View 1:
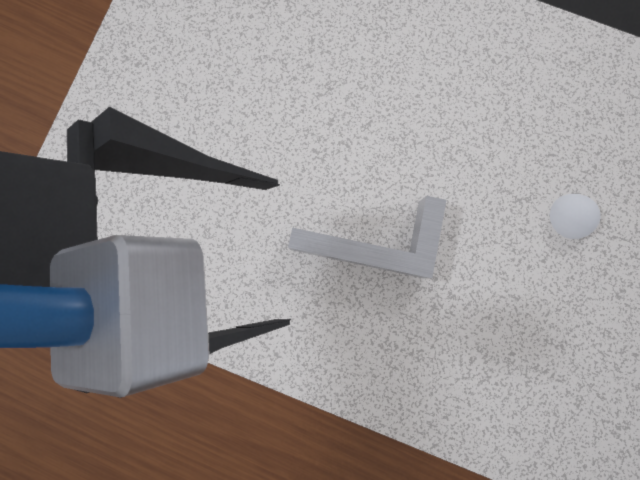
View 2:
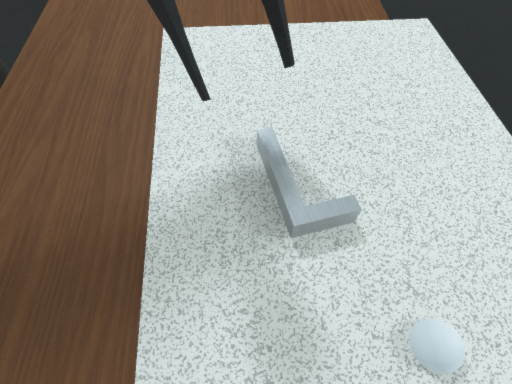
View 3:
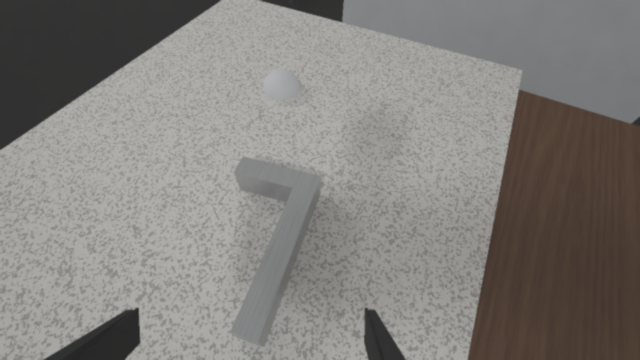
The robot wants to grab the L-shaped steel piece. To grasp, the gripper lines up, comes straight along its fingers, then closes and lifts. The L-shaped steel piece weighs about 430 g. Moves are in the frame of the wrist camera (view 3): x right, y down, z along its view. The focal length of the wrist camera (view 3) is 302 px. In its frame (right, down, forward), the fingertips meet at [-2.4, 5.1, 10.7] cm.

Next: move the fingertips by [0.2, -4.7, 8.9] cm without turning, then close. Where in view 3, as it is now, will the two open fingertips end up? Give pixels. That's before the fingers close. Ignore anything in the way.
[225, 186] and [347, 187]

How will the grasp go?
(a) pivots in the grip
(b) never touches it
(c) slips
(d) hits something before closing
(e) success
b

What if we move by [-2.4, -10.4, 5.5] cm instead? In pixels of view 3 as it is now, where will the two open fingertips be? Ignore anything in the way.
[155, 80] and [303, 81]

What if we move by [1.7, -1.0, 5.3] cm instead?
[232, 258] and [382, 258]

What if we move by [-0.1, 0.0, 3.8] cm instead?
[185, 287] and [351, 287]

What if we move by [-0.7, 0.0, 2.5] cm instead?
[158, 296] and [340, 296]

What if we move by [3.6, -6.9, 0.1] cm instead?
[242, 128] and [463, 129]

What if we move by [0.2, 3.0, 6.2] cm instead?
[209, 326] and [350, 326]

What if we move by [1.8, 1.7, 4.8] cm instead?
[232, 312] and [386, 312]
